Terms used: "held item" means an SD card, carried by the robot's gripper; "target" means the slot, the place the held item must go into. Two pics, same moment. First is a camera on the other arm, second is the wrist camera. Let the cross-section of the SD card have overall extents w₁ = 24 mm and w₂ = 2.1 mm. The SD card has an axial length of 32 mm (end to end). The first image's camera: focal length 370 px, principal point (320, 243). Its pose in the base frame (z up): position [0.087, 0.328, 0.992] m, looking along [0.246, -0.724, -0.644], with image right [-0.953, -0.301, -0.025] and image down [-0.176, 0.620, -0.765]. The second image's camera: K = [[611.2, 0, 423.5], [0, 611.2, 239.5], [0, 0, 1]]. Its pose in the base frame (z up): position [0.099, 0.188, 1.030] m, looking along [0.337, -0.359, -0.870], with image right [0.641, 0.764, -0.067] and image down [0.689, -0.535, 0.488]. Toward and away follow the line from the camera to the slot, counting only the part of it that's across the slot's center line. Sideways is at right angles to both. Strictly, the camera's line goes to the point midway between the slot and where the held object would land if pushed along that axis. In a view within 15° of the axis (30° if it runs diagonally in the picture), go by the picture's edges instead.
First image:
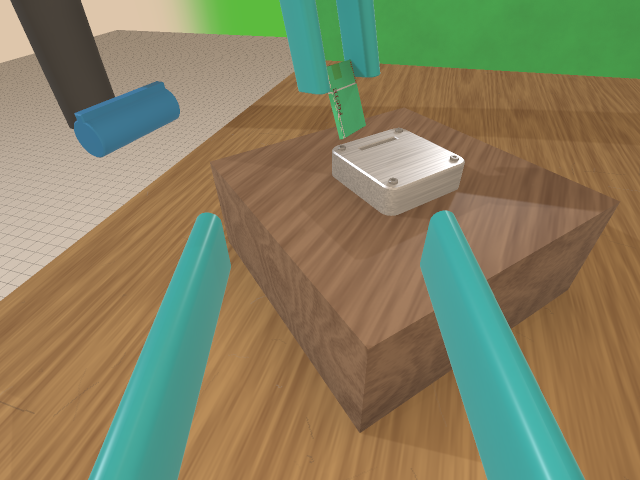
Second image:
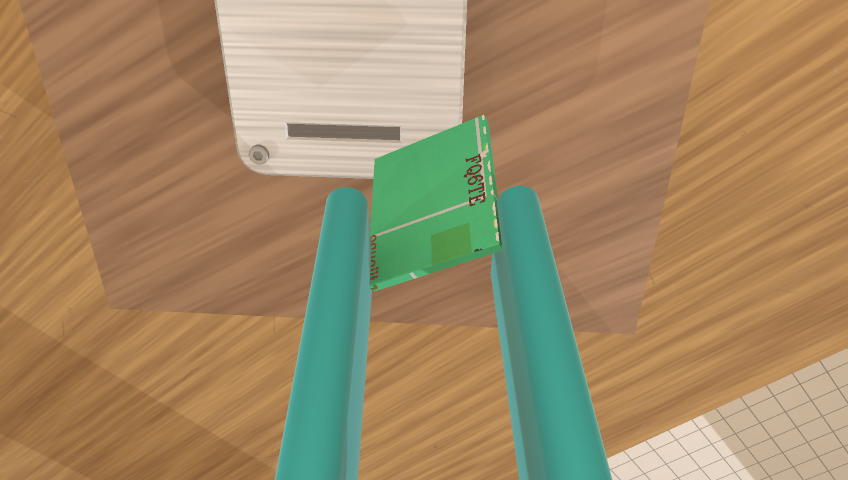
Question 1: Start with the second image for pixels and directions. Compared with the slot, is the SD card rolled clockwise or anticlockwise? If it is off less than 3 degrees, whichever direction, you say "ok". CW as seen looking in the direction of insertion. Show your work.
Across its leading end, its midline runs from (377, 161) to (486, 117)
Matched to the slot, that would run from (368, 141) to (490, 140)
So it's rolled about 27° anticlockwise
Final answer: Anticlockwise

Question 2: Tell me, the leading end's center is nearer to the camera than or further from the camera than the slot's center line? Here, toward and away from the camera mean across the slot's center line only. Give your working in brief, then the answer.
The second image: leading end at (429, 140), slot at (343, 132)
The first image: leading end at (353, 132), slot at (378, 143)
Let g be the gap along the axis, d the offset away from the second image's camera, and s the offset to the right in the second image
s ≈ 17.3 mm
In the second image it looks -7.0 mm out along the axis: 0.38 g + 0.91 d - 0.15 s = -7.0
In the first image it looks 4.6 mm out along the axis: 0.91 g + 0.39 d - 0.15 s = 4.6
Solving: g = 12.2 mm, d = -9.9 mm
Final answer: Nearer

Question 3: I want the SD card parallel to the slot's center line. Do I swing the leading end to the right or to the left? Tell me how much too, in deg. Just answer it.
11 degrees right

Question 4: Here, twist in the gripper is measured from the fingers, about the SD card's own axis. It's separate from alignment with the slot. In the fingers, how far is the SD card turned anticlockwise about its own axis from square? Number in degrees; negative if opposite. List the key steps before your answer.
Across its leading end, its midline runs from (377, 161) to (486, 117)
Square in the fingers, that would run from (368, 141) to (490, 140)
So it's rolled about 27° anticlockwise
Final answer: 27

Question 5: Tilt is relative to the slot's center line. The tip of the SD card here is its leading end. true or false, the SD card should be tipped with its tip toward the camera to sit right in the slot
false

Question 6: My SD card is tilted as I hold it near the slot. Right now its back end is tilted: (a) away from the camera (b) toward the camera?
a
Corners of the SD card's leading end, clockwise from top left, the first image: (339, 139), (362, 126), (366, 125), (343, 139)
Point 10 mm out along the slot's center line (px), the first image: (380, 125)
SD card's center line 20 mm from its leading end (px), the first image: (343, 90)
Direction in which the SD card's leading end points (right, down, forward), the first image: [0.27, 0.87, 0.41]
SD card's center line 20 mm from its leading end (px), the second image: (431, 215)
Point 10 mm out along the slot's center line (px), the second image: (334, 149)
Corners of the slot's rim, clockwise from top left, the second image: (286, 124), (399, 127), (399, 141), (287, 137)
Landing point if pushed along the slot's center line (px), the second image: (433, 120)
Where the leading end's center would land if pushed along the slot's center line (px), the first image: (352, 154)

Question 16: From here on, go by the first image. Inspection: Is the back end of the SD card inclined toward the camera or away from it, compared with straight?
The back end is inclined 13° away from the camera.

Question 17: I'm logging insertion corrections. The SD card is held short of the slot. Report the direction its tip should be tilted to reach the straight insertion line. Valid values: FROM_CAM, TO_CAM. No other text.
FROM_CAM
